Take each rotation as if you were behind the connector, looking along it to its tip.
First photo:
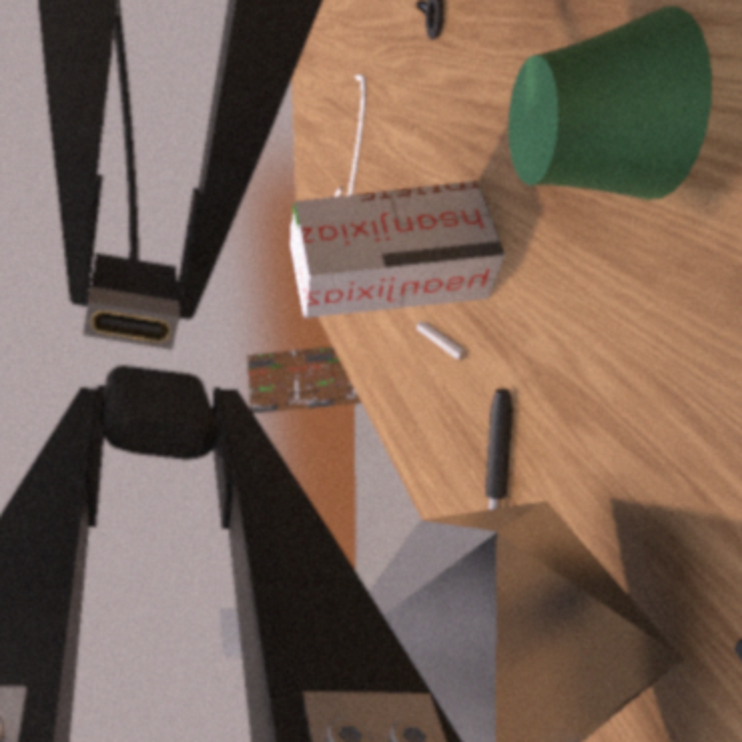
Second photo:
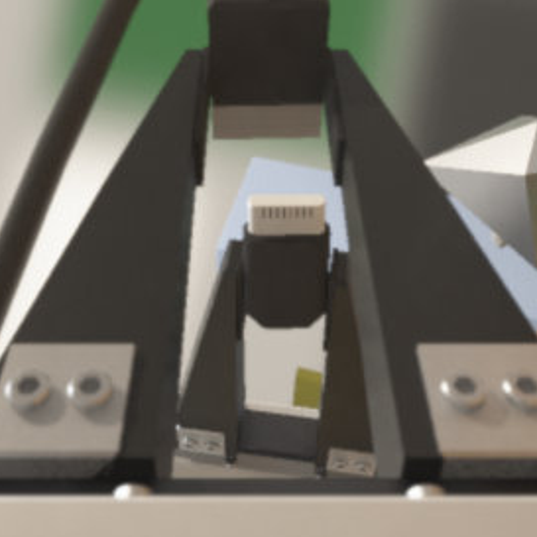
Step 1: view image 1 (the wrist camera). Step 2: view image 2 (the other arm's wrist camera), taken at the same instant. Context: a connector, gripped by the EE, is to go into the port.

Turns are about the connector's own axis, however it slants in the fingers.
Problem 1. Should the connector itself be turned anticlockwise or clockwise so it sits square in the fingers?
anticlockwise

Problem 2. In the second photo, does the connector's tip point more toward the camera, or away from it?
toward

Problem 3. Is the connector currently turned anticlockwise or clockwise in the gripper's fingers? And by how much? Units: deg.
clockwise, 7°
